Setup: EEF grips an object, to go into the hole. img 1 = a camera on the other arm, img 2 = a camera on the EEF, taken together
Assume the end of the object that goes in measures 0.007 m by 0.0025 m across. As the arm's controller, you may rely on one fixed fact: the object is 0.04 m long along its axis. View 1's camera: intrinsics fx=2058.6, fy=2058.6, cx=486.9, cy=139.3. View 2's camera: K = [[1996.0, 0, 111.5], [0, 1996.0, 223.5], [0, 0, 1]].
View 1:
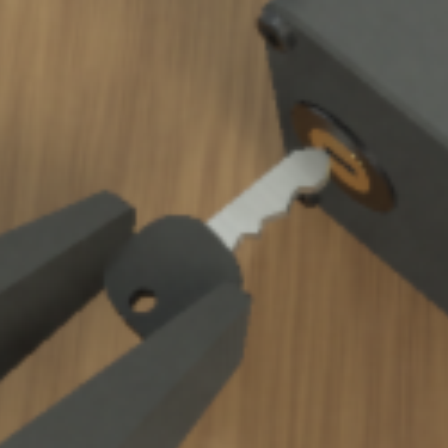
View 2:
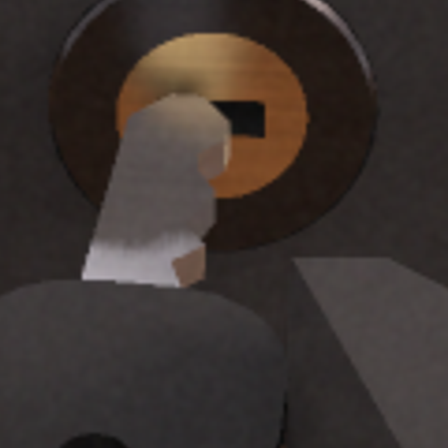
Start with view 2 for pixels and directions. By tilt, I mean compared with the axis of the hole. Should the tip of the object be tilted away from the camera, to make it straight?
Yes

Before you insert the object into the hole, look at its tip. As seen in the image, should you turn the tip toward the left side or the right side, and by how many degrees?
The left side, 5.1 degrees

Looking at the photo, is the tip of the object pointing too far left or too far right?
It's pointing too far right.

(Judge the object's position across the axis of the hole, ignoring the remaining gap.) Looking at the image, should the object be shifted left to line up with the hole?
No

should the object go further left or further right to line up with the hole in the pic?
further right

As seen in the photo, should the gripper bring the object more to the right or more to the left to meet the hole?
It should bring it more to the right.

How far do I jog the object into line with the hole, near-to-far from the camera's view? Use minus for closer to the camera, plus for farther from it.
+1.2 mm

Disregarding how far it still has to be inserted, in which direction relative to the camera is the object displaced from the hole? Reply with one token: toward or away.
toward
